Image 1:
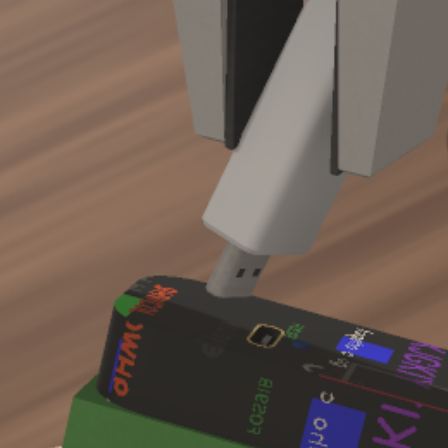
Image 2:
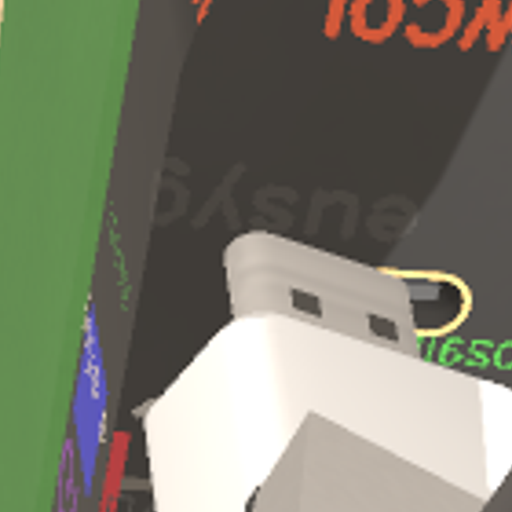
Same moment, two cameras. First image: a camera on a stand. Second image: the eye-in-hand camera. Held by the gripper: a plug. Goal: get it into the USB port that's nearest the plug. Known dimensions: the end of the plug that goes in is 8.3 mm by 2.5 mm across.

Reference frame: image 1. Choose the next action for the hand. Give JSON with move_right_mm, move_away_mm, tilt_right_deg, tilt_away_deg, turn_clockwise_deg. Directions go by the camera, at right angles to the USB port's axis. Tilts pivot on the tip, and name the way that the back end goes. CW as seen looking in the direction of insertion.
{"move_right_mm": 5.4, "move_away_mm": 3.1, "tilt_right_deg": -12, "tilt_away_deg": 0, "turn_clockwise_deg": -21}
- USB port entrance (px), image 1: (265,336)
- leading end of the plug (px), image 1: (227,293)
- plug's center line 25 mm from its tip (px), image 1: (324,95)
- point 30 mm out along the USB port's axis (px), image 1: (327,83)
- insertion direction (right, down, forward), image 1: [-0.22, 0.94, 0.28]
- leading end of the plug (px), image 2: (316,269)
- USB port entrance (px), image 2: (365,300)
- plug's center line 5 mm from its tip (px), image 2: (333,367)
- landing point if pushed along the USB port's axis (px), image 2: (299,197)
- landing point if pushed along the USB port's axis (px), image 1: (218,332)
